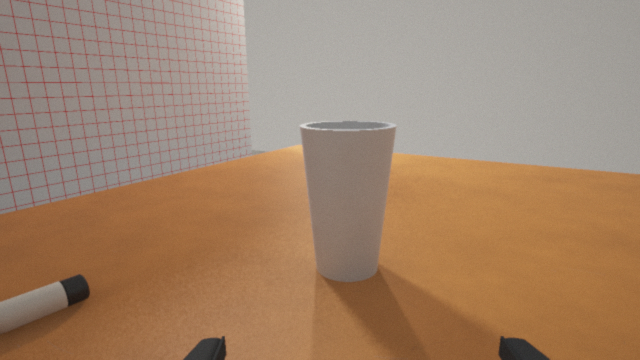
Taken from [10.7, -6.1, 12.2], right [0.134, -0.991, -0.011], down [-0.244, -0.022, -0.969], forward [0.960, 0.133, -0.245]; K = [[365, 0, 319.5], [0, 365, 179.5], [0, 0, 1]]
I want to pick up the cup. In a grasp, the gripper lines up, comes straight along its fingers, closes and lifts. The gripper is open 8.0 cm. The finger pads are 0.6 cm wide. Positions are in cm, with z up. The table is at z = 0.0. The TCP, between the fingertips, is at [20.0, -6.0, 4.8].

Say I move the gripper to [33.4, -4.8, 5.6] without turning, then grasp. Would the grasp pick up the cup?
Yes.

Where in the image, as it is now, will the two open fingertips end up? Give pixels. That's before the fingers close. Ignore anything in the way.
[286, 192] and [410, 191]
